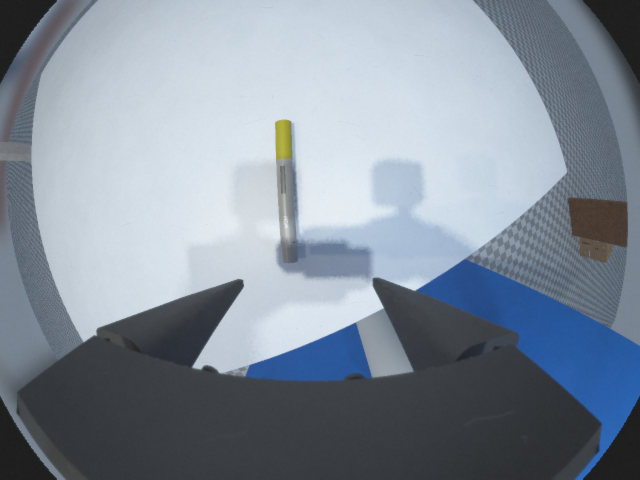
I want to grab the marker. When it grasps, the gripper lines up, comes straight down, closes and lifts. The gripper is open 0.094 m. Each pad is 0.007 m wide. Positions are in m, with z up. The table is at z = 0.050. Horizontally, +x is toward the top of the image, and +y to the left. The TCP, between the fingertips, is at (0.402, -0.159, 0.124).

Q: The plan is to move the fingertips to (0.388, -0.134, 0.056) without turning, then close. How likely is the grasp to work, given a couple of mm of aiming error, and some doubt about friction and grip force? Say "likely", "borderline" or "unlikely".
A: unlikely

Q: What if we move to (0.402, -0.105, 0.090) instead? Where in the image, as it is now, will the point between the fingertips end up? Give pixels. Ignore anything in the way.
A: (247, 269)

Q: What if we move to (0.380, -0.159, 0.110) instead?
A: (308, 302)

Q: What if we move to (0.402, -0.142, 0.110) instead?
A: (285, 277)

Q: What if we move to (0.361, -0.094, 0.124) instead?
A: (228, 327)
